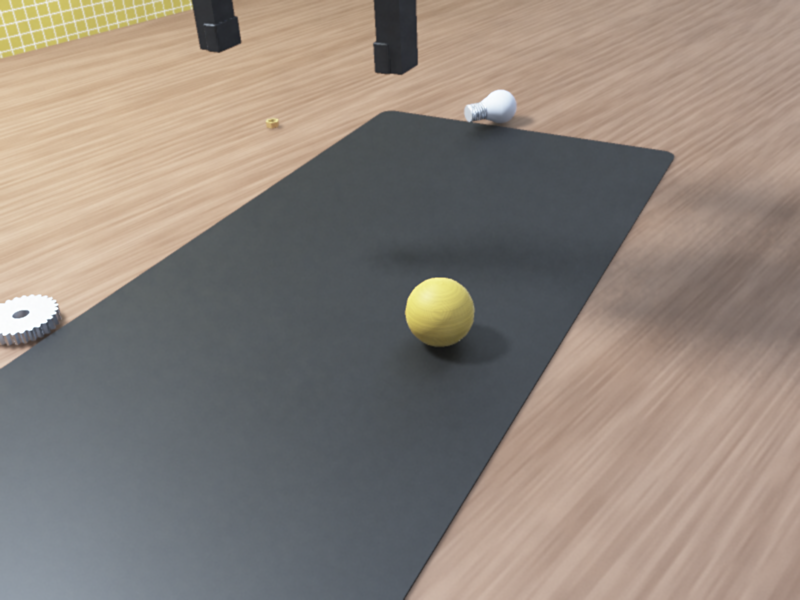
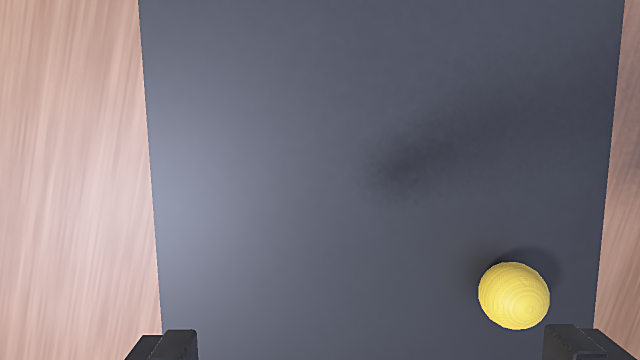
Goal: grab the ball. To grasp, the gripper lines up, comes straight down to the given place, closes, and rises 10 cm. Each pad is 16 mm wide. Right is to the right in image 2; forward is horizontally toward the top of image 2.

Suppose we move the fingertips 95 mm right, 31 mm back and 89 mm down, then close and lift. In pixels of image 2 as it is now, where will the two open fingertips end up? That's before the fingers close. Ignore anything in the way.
[446, 315] and [637, 313]

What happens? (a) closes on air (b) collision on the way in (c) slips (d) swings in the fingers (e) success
a
